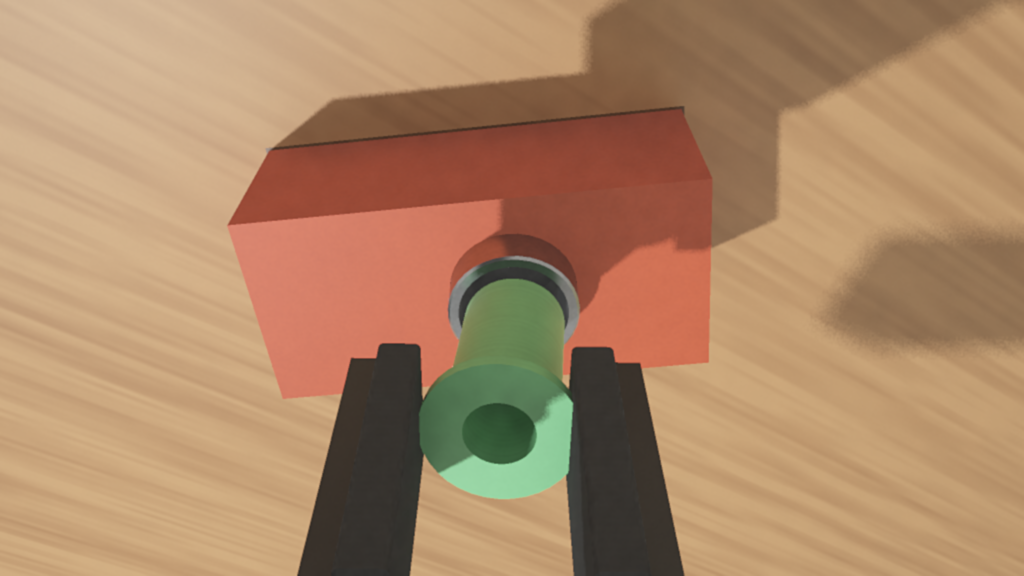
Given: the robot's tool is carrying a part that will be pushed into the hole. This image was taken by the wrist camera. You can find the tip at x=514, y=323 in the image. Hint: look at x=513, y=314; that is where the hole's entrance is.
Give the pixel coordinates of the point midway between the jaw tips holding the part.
x=495, y=399

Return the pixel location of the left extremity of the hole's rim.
x=458, y=314

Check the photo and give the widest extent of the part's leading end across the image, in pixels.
99 px

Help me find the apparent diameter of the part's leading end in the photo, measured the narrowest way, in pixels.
86 px

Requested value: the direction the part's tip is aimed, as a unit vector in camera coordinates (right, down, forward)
[0.07, -0.46, 0.89]

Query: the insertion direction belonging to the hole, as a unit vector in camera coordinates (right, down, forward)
[0.00, -0.54, 0.84]

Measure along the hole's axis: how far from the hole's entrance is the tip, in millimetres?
4.5 mm

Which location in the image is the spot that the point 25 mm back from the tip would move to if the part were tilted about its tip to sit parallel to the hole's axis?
x=515, y=427

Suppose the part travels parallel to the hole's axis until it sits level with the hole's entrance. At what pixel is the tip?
x=514, y=307

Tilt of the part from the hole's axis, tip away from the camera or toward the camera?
away

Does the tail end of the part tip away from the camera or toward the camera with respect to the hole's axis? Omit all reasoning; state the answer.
toward

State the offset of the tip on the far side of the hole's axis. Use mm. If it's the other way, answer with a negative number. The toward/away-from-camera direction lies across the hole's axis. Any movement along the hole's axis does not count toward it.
-1.3

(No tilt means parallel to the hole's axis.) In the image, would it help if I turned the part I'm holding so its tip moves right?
No

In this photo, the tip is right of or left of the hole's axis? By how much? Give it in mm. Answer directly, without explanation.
right, 0.1 mm

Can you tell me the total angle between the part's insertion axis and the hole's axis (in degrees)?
7°
